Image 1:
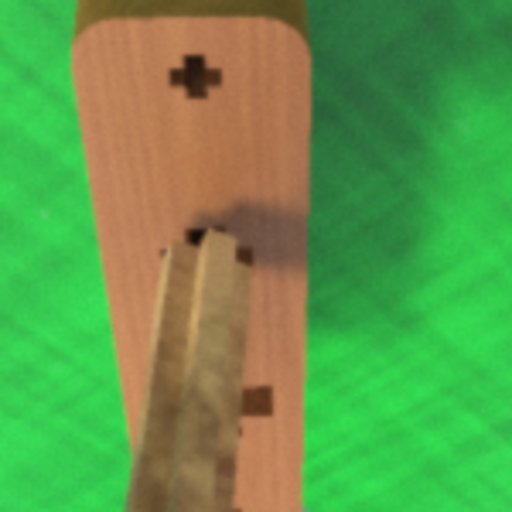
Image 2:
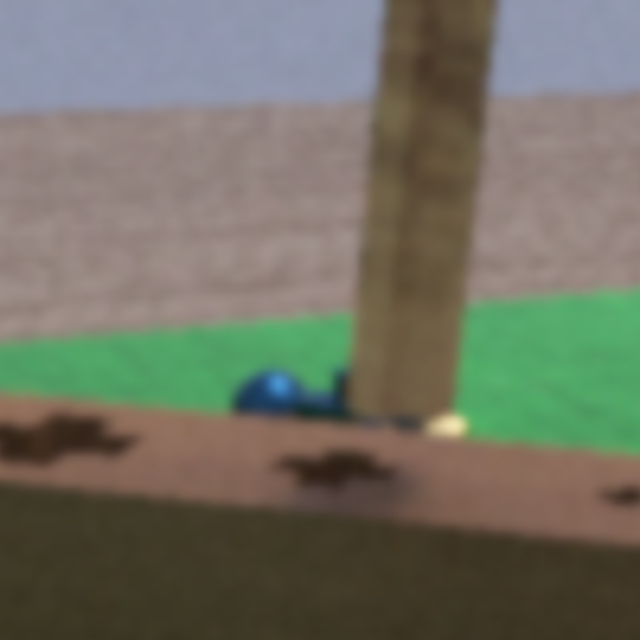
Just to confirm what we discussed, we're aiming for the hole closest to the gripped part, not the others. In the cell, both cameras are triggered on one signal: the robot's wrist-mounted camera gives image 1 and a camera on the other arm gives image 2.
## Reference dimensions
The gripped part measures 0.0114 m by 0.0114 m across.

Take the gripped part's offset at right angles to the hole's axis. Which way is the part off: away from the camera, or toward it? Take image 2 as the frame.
toward
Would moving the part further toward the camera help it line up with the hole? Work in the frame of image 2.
No
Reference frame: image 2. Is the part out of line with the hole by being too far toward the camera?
Yes
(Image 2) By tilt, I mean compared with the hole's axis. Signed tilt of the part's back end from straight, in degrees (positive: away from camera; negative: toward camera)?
+3°
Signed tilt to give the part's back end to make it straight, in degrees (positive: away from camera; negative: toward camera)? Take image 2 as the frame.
-3°
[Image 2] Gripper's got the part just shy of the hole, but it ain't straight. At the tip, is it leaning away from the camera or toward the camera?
Toward
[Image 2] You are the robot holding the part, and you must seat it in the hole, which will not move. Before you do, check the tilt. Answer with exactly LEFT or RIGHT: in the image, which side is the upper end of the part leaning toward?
RIGHT
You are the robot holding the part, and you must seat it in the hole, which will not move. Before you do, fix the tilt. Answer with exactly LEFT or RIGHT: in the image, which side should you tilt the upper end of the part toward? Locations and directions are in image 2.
LEFT
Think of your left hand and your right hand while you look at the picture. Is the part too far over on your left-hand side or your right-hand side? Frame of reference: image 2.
It's too far over on the right-hand side.
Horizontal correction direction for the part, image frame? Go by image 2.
left
